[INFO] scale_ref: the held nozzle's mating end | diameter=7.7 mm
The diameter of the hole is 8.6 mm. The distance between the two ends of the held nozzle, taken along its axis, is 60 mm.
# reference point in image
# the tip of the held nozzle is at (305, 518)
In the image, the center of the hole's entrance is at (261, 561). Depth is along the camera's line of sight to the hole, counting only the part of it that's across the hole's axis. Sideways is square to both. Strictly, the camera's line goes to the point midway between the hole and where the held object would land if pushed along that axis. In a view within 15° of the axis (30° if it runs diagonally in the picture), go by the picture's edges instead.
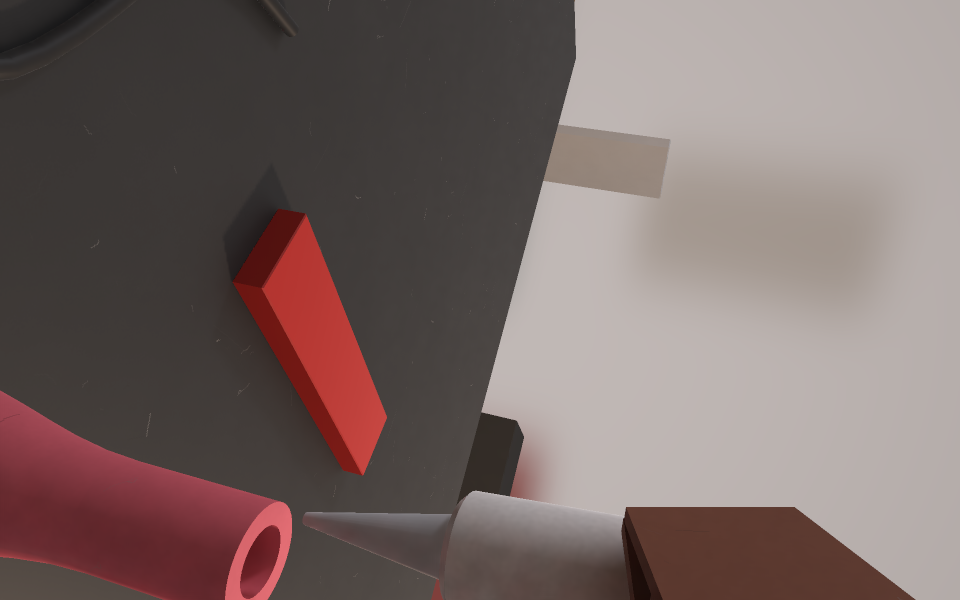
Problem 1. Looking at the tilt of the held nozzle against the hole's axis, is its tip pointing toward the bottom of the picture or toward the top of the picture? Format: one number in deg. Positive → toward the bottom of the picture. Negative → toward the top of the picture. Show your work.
Tip at (305, 518)
30 mm back along its center line: (541, 566)
If it were straight, that would be at (542, 586)
The difference has a component of 18.1 px toward the top of the picture
At about 9.49 px/mm, that's 18.1 / 9.49 = 1.9 mm
Its tail end leans asin(1.9 / 30) = 4° that way, so its tip points toward the bottom of the picture
=> 4
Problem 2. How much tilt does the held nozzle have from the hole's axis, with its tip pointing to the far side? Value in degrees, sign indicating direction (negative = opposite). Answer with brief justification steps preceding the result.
If it were straight, the held nozzle would be seen about 68° from end-on
It's seen about 60° from end-on
Its tail end leans 68 - 60 = 8° to the near side, so its tip points to the far side
=> 8
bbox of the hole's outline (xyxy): [240, 525, 280, 598]
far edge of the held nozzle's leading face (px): (308, 519)
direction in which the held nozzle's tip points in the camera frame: [-0.94, -0.07, 0.32]
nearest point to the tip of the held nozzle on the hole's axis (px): (284, 568)
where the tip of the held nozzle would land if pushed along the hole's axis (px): (283, 511)
